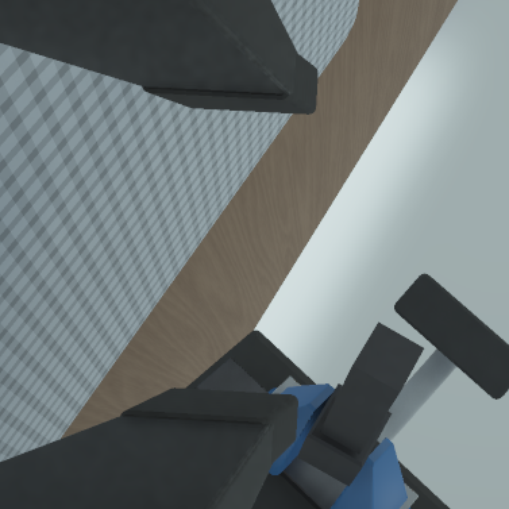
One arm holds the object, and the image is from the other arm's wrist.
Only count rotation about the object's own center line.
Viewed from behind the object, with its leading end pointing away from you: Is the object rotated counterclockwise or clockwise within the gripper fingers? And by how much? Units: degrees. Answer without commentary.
13.8 deg clockwise

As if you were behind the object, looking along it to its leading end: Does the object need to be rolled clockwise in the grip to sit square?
no
